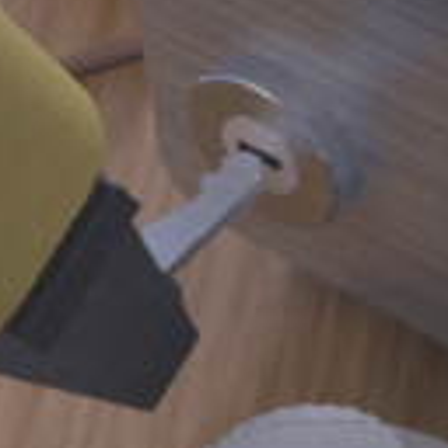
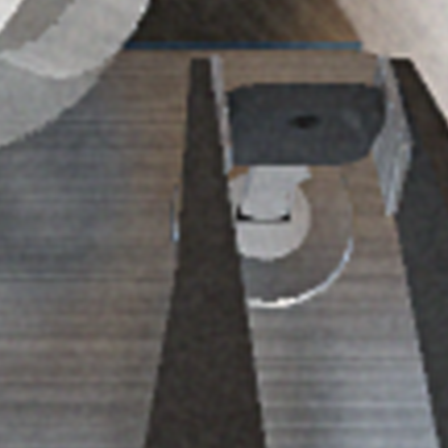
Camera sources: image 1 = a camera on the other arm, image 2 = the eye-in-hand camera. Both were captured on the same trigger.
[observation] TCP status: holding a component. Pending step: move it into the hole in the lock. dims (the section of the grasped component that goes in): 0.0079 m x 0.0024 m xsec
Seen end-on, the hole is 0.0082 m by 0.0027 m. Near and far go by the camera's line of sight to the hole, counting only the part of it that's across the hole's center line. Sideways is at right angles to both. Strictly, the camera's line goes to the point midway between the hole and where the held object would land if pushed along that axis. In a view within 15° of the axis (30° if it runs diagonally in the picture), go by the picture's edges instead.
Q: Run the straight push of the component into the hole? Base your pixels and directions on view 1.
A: Yes. It's lined up and straight, so push it straight in.
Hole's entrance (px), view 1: [259, 155]
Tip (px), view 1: [254, 160]
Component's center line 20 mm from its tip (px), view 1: [166, 243]
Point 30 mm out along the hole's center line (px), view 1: [125, 282]
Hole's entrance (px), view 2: [263, 213]
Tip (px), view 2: [265, 211]
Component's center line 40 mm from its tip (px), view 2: [303, 112]
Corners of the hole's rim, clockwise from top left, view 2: [236, 205], [290, 205], [291, 222], [236, 222]
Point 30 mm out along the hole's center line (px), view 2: [291, 144]
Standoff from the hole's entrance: 1.2 mm
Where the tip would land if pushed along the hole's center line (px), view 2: [264, 214]
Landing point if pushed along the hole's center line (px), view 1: [259, 155]
